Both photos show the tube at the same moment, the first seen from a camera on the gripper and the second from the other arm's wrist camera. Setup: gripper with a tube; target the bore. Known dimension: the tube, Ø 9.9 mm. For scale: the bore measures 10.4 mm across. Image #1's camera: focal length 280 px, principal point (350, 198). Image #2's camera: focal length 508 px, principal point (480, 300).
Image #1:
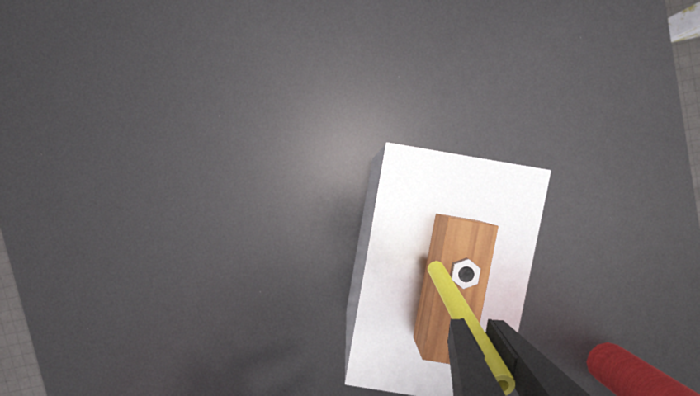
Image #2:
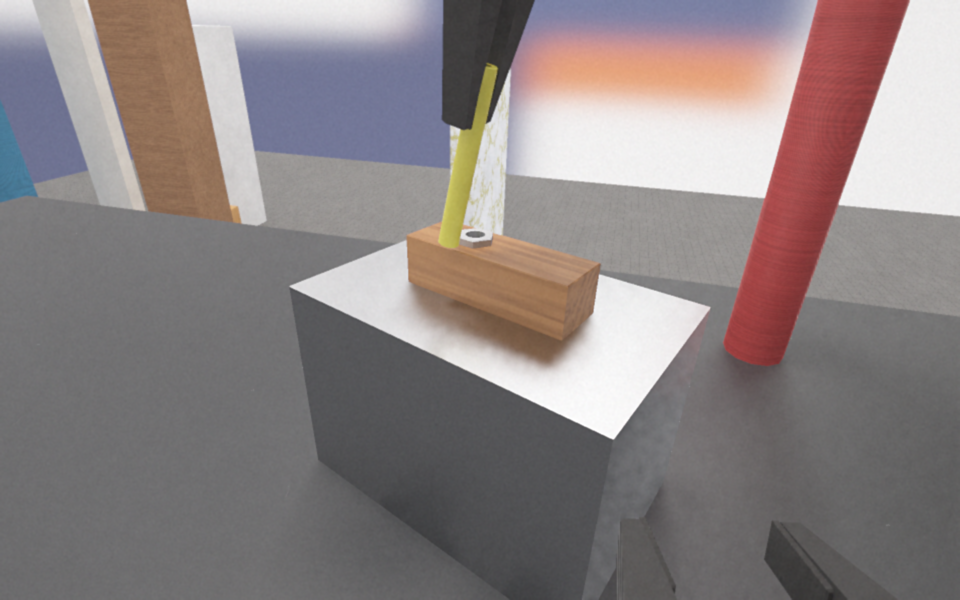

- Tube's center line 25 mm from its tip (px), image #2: (458, 194)
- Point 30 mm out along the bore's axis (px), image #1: (490, 292)
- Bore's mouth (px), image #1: (466, 274)
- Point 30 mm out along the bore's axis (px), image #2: (476, 174)
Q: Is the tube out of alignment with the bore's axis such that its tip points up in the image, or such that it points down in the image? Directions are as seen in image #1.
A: Up
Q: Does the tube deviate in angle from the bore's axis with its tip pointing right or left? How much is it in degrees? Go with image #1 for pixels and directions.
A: 1° right
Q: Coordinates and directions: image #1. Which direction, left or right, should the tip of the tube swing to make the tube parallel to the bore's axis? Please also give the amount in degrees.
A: 1° left
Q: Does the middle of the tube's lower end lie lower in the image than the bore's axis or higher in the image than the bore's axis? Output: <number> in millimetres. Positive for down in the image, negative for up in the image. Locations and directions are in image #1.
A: -4.1
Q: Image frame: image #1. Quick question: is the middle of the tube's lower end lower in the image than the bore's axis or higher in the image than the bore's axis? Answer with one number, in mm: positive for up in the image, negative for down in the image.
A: 4.1
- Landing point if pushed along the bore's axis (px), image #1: (435, 267)
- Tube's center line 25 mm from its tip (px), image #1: (449, 292)
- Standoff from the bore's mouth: 1.2 mm
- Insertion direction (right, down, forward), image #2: [-0.03, 0.88, 0.47]
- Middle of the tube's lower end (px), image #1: (435, 268)
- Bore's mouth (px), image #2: (475, 234)
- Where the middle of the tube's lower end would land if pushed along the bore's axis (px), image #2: (448, 245)
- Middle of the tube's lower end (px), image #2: (448, 242)
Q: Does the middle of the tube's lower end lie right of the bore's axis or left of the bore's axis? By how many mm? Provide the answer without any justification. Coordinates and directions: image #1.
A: 19.5 mm left
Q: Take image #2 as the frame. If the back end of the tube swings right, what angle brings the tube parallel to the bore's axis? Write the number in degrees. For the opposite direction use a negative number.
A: -11
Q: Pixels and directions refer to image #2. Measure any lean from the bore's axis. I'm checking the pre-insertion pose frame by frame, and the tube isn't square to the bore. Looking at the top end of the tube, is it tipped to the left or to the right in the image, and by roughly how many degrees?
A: To the right, about 11°
